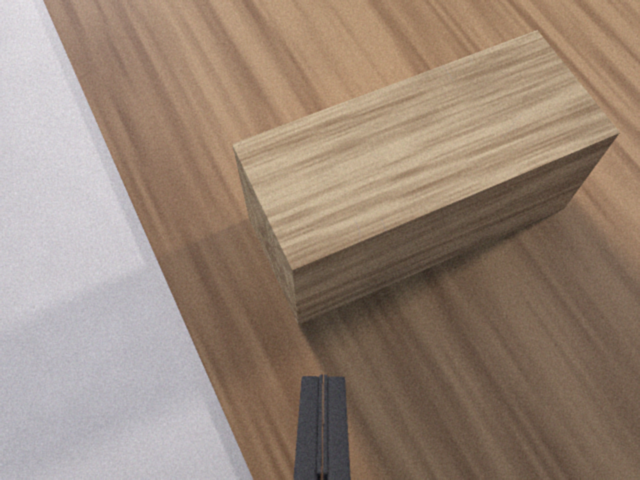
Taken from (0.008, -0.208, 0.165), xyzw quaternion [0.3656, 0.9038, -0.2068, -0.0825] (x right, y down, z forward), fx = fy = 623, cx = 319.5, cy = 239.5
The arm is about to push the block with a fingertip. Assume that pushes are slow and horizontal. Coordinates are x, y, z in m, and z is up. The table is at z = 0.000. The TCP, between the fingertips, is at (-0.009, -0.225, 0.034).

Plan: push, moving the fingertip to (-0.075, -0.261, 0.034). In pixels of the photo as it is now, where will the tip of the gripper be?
(408, 123)

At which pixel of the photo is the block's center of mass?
(416, 179)

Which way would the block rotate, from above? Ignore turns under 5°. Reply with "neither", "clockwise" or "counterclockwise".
clockwise

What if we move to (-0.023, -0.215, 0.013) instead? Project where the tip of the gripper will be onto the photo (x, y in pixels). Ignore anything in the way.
(393, 416)

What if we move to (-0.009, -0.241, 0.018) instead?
(275, 373)

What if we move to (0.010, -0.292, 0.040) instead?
(49, 247)

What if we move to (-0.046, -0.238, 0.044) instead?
(404, 238)
